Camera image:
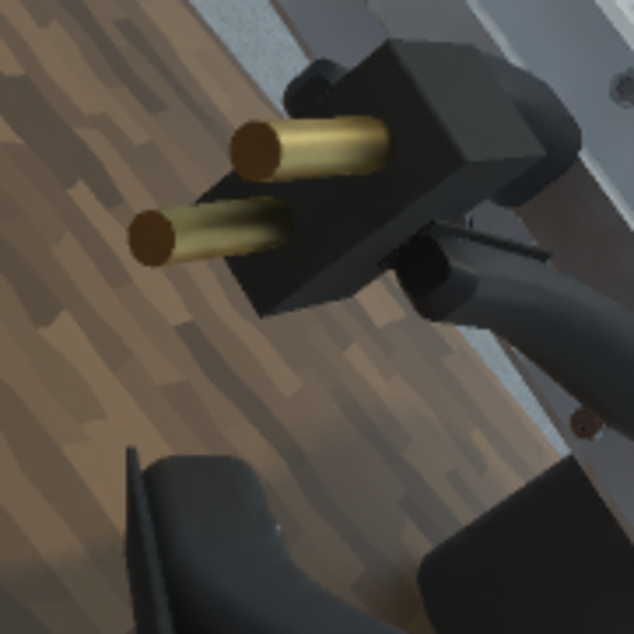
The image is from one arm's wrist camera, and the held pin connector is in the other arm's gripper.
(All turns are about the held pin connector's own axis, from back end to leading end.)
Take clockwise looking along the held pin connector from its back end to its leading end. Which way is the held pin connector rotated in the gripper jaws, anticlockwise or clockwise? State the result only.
anticlockwise

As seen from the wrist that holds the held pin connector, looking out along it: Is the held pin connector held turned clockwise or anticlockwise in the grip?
anticlockwise
